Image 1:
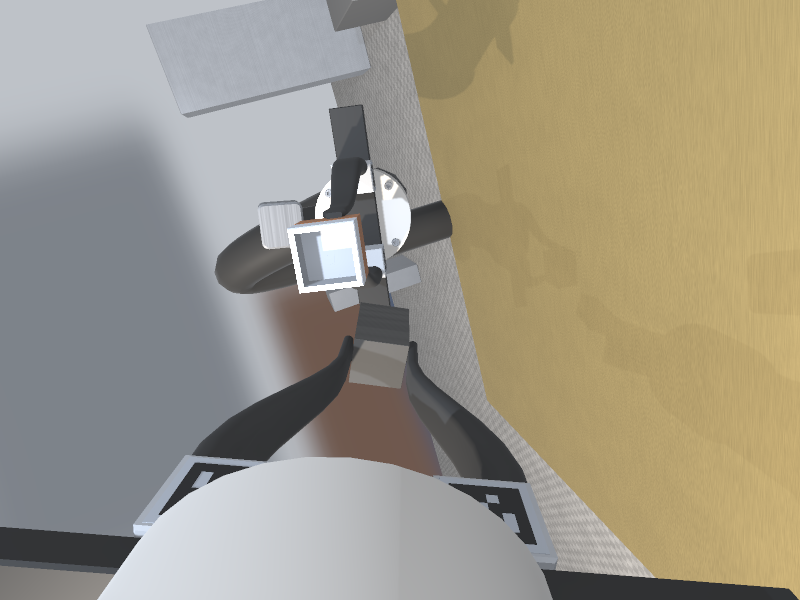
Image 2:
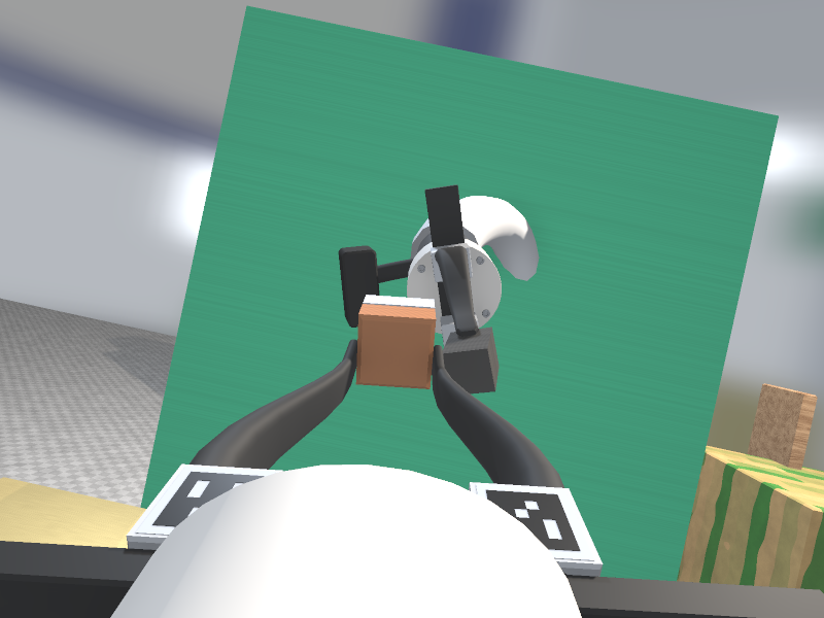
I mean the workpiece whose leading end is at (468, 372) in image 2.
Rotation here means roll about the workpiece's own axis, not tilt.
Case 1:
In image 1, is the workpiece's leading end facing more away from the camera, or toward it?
Away
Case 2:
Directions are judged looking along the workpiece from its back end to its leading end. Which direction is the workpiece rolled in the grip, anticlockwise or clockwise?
Clockwise
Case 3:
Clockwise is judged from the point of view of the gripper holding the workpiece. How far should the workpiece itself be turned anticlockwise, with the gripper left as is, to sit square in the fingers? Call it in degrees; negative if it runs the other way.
+4
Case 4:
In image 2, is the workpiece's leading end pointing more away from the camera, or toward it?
Toward
